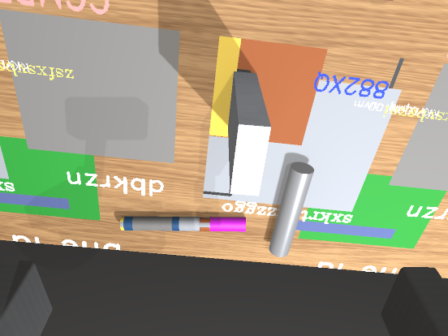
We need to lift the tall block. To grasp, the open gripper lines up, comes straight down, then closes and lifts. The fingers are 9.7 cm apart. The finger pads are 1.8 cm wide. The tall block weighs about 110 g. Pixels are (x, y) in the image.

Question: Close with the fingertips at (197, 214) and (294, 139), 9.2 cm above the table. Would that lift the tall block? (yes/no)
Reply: no
